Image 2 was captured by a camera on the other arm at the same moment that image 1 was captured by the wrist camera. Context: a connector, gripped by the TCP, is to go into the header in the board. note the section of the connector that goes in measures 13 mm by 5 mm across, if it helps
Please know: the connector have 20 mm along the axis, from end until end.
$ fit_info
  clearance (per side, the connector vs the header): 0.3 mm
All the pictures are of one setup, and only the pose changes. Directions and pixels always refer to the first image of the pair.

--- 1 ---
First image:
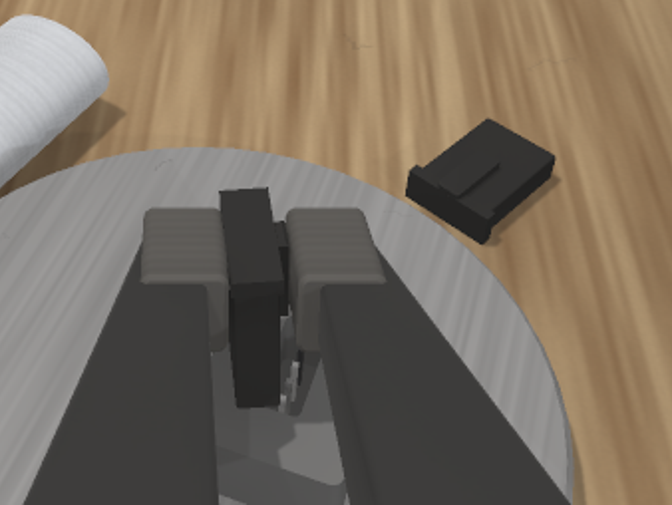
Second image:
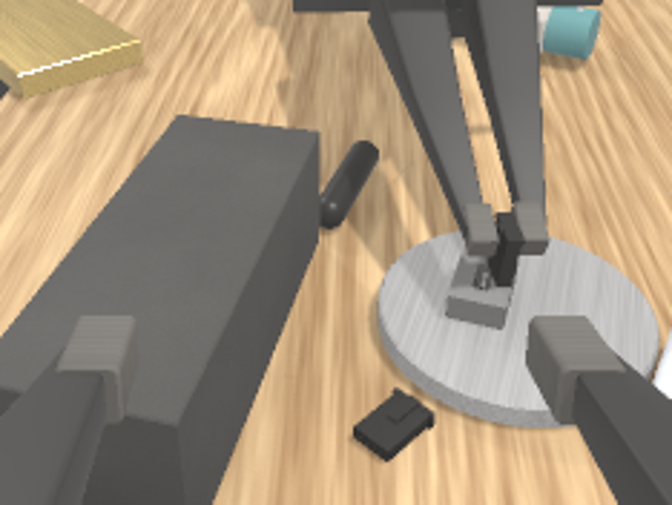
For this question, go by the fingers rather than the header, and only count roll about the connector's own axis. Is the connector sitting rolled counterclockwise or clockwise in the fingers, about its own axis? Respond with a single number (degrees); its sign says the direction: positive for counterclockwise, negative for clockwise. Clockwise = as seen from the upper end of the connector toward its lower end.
3
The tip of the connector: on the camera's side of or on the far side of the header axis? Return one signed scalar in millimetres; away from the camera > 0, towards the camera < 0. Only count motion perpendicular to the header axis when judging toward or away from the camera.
-1.0
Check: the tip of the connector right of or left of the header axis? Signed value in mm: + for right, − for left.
-4.6
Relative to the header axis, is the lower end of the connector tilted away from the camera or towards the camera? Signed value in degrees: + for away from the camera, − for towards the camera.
-3

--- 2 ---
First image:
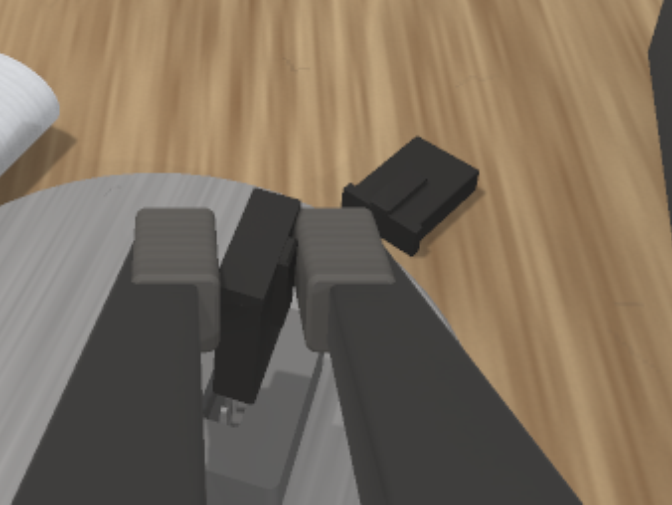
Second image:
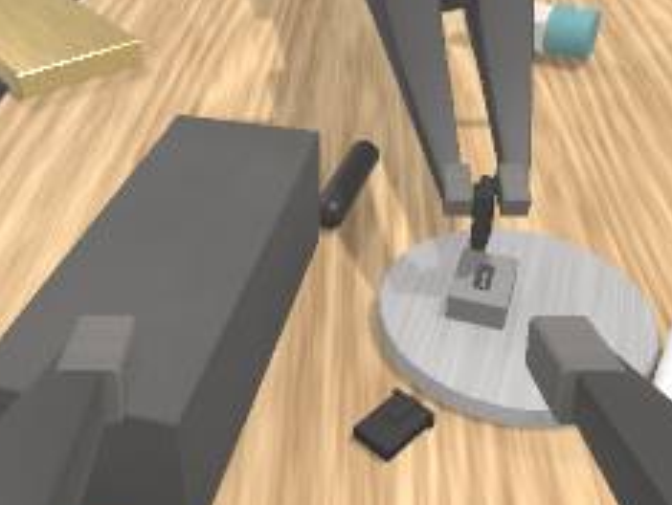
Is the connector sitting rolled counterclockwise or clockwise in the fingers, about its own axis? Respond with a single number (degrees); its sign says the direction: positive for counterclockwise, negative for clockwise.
-20
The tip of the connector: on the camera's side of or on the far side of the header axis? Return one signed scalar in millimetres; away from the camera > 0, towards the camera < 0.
-4.9
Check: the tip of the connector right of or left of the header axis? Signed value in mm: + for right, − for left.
1.9
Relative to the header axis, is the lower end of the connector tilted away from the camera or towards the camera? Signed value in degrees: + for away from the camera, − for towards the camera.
3

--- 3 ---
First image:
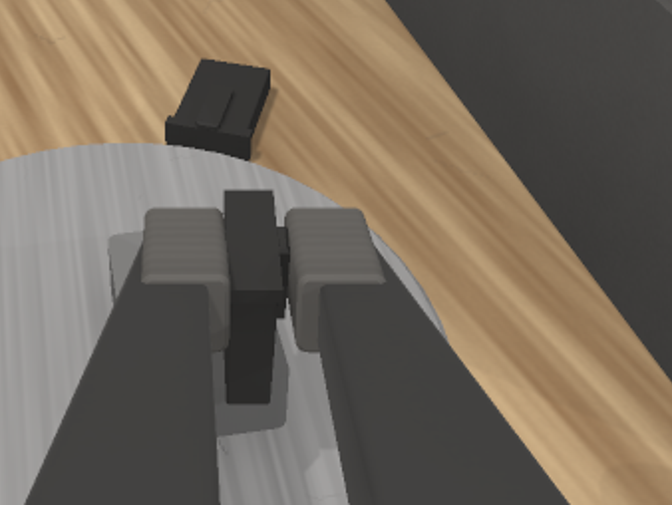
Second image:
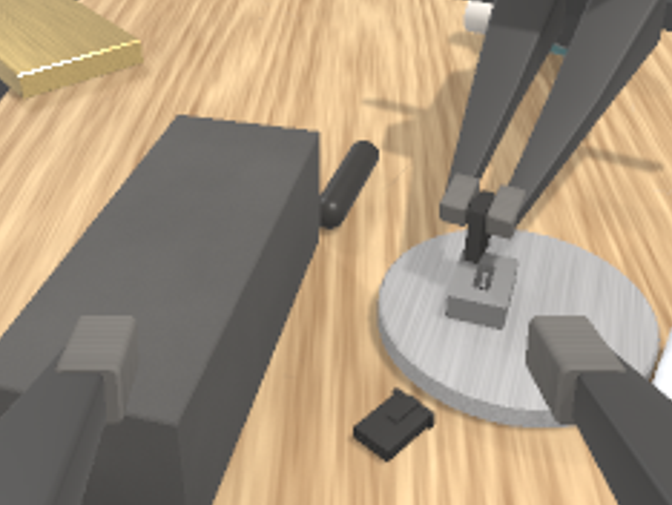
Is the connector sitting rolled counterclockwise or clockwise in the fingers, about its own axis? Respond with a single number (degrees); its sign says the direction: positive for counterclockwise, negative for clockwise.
0
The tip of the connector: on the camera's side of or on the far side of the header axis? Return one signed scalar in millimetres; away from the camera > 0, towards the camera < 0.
-9.7
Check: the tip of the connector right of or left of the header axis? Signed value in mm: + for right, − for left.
6.4
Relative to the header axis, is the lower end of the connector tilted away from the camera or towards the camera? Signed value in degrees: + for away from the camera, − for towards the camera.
2

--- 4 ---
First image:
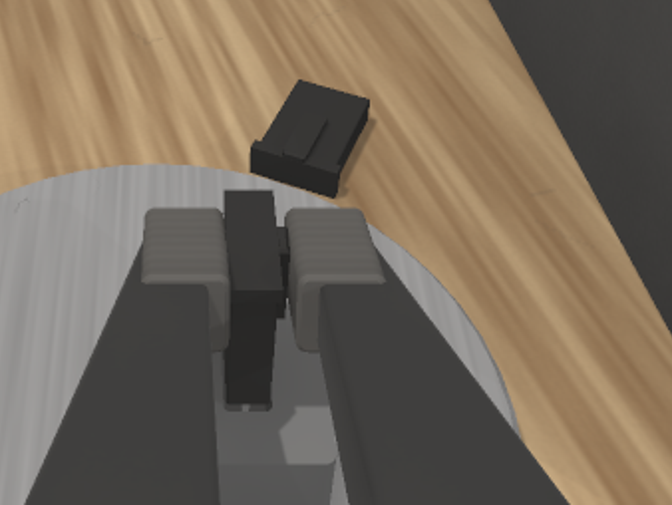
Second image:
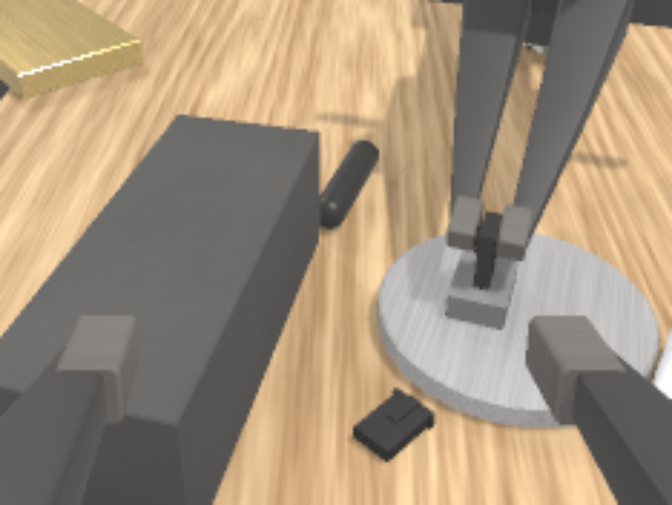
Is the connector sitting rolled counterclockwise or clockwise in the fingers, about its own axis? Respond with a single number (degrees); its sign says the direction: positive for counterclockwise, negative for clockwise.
0
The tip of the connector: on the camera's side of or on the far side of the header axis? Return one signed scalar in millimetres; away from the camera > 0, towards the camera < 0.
0.0
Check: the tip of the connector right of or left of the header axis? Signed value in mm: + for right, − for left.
0.0
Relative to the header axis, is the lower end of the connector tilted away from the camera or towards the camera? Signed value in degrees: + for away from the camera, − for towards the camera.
0

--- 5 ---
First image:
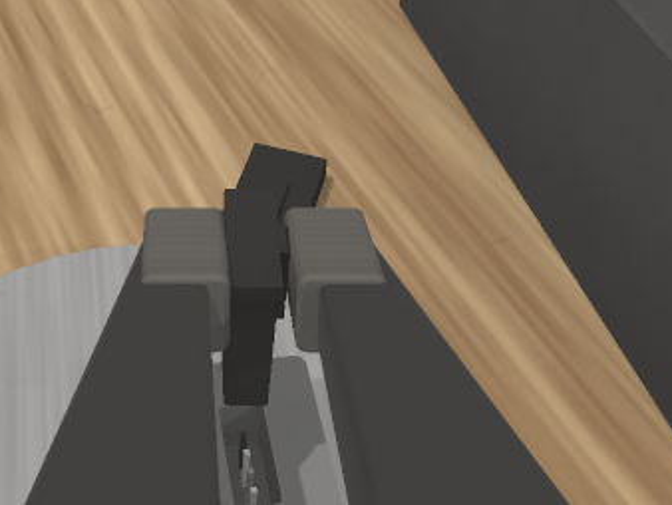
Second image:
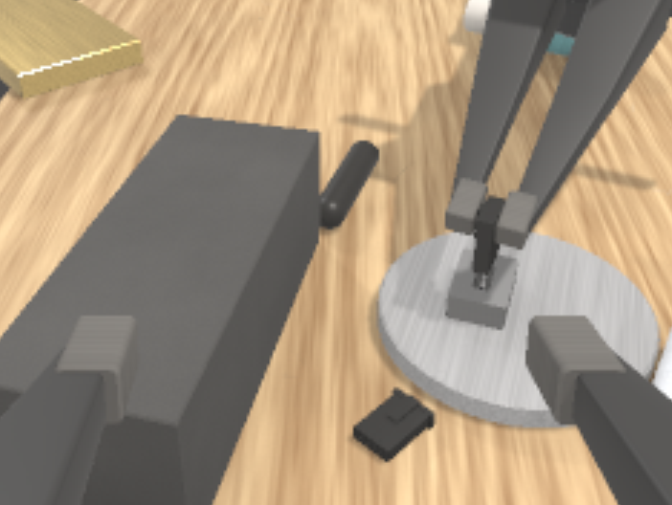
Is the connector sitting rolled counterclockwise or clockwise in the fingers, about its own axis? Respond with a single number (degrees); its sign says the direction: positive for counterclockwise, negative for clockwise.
0
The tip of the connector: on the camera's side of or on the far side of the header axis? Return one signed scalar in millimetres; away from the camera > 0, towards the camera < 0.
5.2
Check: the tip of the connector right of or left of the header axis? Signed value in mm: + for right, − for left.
-1.4
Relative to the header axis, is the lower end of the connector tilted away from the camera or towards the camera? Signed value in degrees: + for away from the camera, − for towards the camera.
-1
